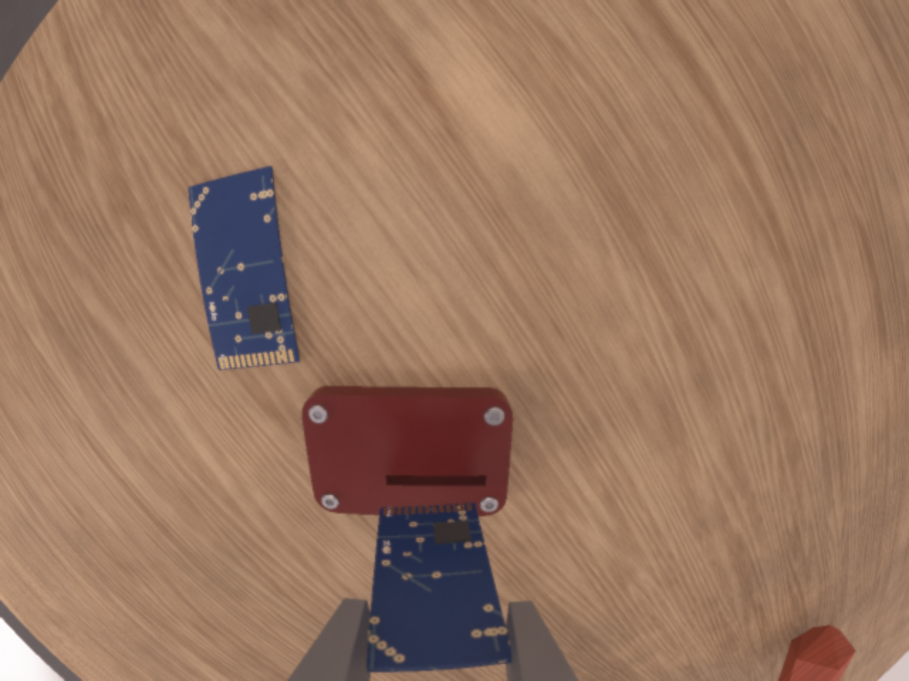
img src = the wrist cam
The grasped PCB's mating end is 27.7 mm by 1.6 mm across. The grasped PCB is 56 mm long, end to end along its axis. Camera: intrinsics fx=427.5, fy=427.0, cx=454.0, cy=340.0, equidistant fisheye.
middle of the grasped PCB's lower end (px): (427, 507)
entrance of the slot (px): (435, 480)
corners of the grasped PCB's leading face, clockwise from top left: (379, 507), (475, 502), (474, 506), (380, 511)
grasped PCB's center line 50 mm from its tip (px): (438, 644)
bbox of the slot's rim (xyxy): [385, 475, 486, 485]
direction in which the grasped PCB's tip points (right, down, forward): [-0.09, -0.23, 0.97]
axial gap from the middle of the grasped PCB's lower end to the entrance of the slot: 6.1 mm
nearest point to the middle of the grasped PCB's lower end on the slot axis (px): (435, 492)
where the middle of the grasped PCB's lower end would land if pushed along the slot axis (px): (428, 495)
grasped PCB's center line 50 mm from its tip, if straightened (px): (422, 649)
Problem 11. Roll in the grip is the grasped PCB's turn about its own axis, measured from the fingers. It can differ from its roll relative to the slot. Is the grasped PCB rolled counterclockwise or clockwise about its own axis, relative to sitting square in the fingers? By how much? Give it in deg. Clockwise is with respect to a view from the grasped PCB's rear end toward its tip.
counterclockwise, 1°
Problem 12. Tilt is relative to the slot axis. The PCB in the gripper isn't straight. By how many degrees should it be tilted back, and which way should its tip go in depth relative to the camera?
2°, tip toward the camera
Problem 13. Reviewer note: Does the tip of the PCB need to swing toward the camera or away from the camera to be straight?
The tip needs to swing 2° toward the camera.
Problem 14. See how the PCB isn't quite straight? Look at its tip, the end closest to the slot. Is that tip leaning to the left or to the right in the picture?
Left
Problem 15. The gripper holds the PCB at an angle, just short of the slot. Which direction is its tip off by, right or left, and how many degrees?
Left, 4 degrees
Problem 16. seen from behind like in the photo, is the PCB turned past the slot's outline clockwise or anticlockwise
anticlockwise
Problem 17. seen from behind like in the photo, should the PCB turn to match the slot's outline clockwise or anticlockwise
clockwise
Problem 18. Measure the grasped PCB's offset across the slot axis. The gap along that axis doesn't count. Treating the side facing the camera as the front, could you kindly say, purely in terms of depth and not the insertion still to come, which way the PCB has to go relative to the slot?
Toward the front
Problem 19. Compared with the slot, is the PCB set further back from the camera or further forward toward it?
Further back
